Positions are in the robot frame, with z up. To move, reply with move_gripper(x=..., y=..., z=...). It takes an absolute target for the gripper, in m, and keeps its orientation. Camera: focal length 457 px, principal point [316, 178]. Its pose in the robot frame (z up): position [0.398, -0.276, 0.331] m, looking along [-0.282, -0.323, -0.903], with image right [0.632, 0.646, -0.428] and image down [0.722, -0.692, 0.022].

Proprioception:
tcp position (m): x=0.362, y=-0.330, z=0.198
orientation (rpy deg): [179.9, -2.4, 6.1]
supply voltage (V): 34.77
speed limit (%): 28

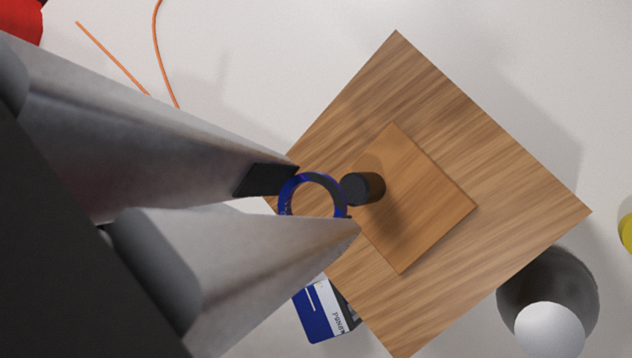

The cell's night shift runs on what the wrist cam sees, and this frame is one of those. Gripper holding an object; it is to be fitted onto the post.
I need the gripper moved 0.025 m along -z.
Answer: move_gripper(x=0.362, y=-0.330, z=0.173)
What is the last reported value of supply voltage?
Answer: 34.77 V
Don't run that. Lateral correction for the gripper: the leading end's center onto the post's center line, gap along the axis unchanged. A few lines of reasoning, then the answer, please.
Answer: Now at x=0.362, y=-0.330, z=0.198
Move by x=-0.010, y=-0.006, z=0.000
x: 0.362 - 0.010 = 0.352
y: -0.330 - 0.006 = -0.336
z: 0.198 + 0.000 = 0.198
Final answer: move_gripper(x=0.352, y=-0.336, z=0.198)
